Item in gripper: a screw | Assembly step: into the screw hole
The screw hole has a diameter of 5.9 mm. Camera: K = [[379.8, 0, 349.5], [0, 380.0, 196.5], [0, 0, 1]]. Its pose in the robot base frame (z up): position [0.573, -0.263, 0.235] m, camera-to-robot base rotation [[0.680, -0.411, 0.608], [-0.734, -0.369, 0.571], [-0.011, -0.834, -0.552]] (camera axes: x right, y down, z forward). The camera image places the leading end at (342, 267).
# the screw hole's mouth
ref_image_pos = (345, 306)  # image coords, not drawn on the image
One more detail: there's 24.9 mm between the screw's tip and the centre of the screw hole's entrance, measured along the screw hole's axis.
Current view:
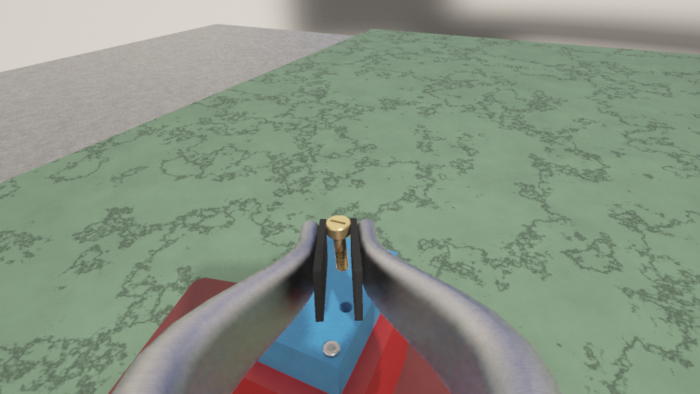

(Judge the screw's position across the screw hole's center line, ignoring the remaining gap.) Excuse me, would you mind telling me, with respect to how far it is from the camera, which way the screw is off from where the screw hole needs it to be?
Too near the camera
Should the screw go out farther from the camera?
Yes
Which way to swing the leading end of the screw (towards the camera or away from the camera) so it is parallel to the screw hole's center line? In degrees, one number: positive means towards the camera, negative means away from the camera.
-1
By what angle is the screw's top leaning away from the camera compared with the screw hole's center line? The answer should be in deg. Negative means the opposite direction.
1
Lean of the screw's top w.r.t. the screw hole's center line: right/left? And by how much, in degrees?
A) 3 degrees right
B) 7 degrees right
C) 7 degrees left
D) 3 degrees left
D
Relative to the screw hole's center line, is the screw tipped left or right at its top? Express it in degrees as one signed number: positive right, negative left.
-3
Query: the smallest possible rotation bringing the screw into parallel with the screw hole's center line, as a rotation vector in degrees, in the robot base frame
[3, 2, 0]
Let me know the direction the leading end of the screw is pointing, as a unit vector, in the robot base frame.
[0.03, -0.05, -1.00]
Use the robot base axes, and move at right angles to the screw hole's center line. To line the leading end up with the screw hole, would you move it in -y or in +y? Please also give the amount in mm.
0.0 mm
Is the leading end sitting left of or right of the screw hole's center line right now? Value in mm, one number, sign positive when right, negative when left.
-1.0
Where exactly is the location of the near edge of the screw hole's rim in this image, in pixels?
(346, 311)
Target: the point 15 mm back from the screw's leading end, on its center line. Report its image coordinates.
(339, 238)
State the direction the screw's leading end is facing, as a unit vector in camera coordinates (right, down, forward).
[0.07, 0.84, 0.54]
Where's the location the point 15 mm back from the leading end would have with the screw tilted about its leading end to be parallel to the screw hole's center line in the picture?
(341, 239)
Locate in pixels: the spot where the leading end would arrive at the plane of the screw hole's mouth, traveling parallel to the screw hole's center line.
(343, 308)
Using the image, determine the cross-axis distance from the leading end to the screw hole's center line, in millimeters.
1.4
